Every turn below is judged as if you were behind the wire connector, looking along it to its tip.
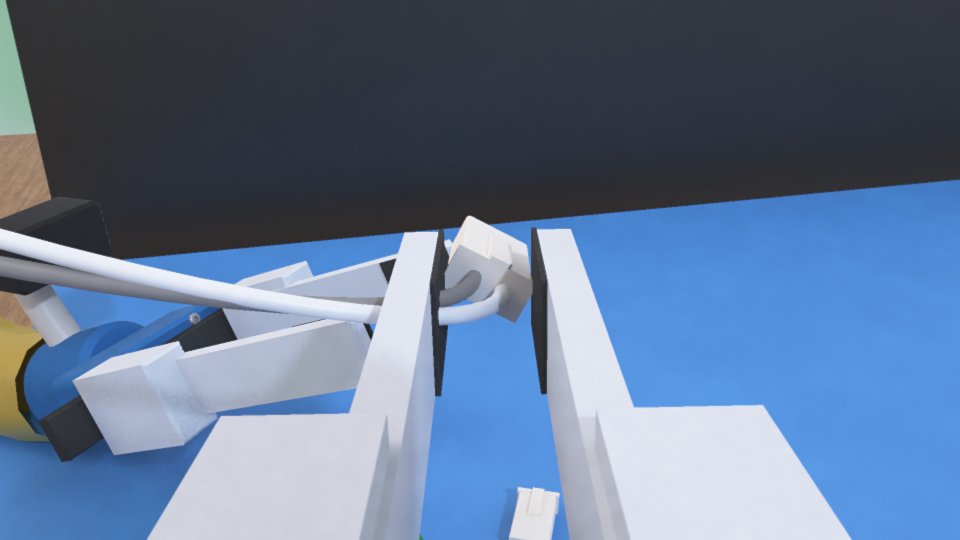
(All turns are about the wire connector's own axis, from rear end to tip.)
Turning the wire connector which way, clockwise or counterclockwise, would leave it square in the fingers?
Counterclockwise

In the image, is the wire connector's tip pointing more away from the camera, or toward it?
Away
